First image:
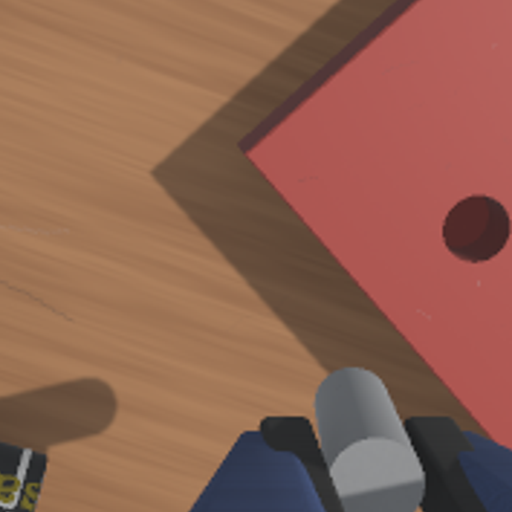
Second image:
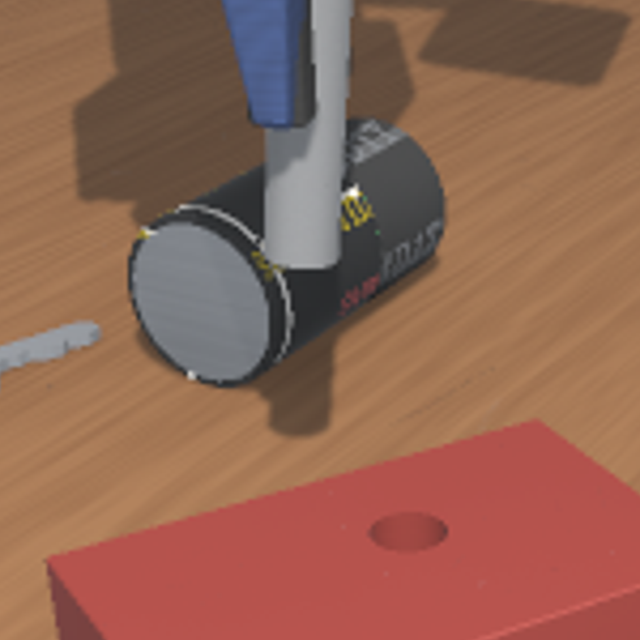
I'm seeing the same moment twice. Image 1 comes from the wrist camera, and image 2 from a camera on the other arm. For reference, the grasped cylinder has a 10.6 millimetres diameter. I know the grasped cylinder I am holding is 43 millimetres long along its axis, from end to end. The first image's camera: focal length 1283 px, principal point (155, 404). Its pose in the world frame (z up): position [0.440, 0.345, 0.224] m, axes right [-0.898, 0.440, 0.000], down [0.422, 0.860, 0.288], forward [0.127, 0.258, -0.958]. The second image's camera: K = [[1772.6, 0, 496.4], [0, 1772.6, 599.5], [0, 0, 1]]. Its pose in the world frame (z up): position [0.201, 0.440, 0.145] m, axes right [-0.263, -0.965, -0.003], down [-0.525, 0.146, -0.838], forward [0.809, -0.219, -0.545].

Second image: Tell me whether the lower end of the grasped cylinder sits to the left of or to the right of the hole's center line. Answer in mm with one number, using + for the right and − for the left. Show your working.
Tip at (300, 256), hole at (408, 531)
Gap along the axis ≈ 29.6 mm
Pushed straight in, it lands at (313, 440)
Its miss has a component of 90.3 px to the left
Scale that way ≈ 6.91 px/mm
Offset = 90.3 / 6.91 = 13.1 mm
Answer: -13.1

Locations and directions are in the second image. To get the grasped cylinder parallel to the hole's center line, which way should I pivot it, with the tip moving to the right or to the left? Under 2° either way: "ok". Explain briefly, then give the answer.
Tip at (300, 256)
30 mm back along its center line: (310, 40)
If it were straight, that would be at (286, 43)
The difference has a component of 23.4 px to the right
At about 7.52 px/mm, that's 23.4 / 7.52 = 3.1 mm
Its tail end leans asin(3.1 / 30) = 6° that way, so its tip points to the left
Answer: right

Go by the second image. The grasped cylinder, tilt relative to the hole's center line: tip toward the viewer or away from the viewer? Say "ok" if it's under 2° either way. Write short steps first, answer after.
If it were straight, the grasped cylinder would be seen about 68° from end-on
It's seen about 72° from end-on
Its tail end leans 72 - 68 = 4° away from the viewer, so its tip points toward the viewer
Answer: toward

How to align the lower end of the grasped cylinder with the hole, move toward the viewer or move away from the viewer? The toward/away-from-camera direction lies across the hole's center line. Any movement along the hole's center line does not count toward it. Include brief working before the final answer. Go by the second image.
The second image: tip at (300, 256), hole at (408, 531)
The first image: tip at (351, 403), hole at (476, 229)
Let g be the gap along the axis, d the offset away from the second image's camera, and s the offset to the right in the second image
s ≈ -13.1 mm
In the second image it looks 39.6 mm out along the axis: 0.86 g + 0.51 d + 0.02 s = 39.6
In the first image it looks -0.4 mm out along the axis: 0.28 g - 0.64 d - 0.71 s = -0.4
Solving: g = 29.7 mm, d = 28.1 mm
Answer: toward
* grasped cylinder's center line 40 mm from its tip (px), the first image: (373, 476)
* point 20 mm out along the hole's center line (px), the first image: (509, 250)
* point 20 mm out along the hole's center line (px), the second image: (404, 402)
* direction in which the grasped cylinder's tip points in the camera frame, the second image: [-0.09, 0.87, 0.48]
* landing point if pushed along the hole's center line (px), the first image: (325, 352)
